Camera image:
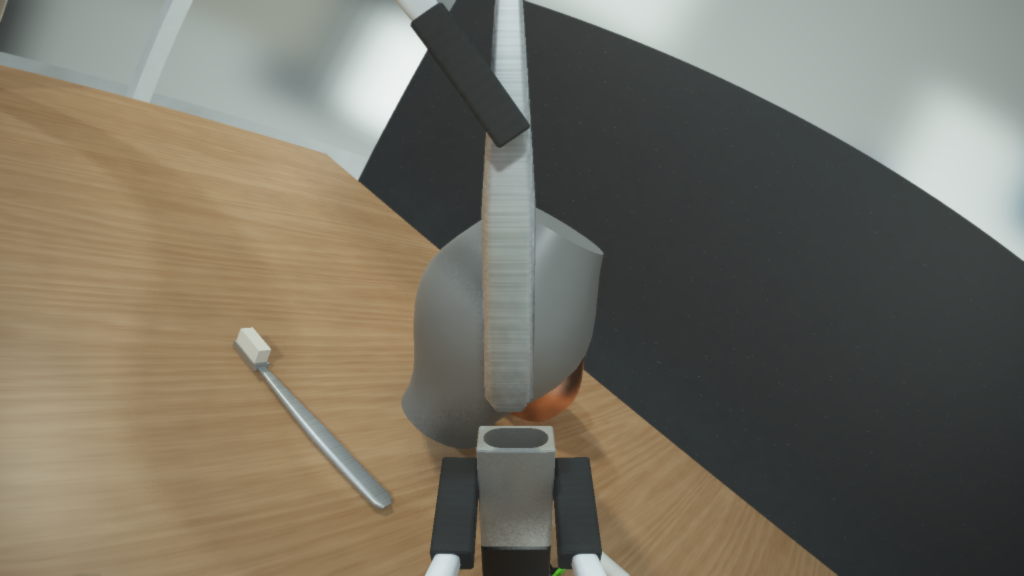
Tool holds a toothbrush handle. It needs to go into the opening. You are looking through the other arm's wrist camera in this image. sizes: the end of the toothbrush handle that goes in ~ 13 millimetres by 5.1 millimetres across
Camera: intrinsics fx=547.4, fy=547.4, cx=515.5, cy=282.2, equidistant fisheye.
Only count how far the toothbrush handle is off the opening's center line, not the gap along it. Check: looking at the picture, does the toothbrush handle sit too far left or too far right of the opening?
Too far left
